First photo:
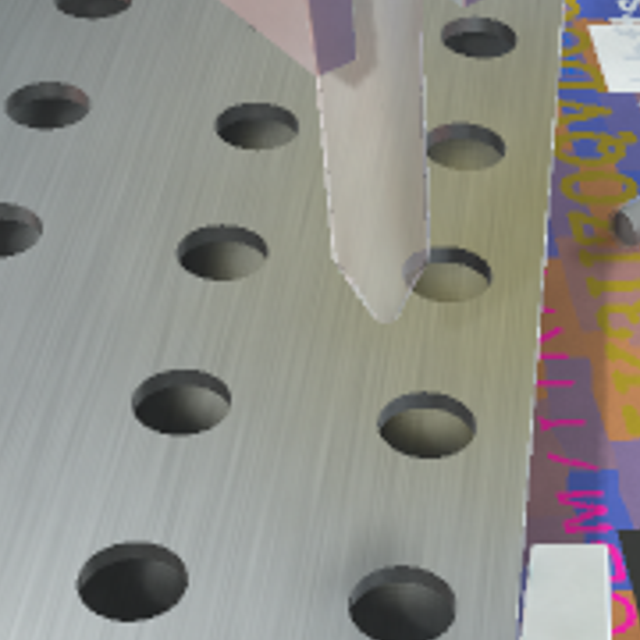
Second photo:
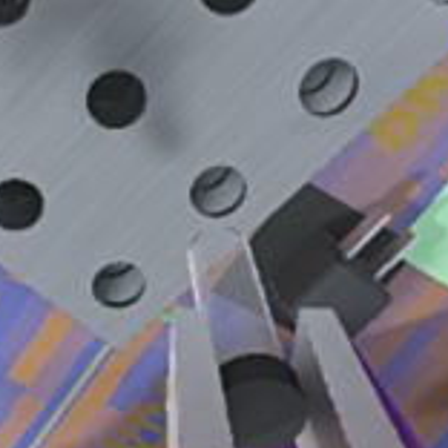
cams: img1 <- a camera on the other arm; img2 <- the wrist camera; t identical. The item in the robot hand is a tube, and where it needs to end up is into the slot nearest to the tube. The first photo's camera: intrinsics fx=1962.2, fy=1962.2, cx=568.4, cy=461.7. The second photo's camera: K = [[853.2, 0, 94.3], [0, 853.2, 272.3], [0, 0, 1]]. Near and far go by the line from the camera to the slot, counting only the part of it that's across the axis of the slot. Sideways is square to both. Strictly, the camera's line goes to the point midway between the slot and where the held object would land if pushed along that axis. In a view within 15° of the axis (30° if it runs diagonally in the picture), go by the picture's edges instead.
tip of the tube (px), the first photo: (385, 315)
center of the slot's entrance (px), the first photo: (427, 424)
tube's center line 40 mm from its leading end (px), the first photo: (370, 78)
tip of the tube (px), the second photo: (212, 226)
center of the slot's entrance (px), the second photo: (218, 192)
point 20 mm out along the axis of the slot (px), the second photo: (237, 228)
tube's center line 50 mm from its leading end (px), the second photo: (245, 360)
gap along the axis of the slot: 23 mm
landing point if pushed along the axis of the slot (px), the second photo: (192, 185)
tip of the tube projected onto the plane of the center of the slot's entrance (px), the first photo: (381, 434)
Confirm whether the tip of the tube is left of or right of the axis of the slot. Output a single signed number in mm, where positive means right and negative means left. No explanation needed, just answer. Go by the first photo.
-7
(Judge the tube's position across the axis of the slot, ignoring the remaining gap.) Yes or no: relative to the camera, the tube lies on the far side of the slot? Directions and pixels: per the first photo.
No
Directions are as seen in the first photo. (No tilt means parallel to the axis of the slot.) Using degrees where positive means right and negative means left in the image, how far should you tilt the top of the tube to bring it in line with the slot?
4°
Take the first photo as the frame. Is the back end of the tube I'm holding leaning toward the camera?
Yes.
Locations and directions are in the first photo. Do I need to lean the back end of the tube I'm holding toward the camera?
No.
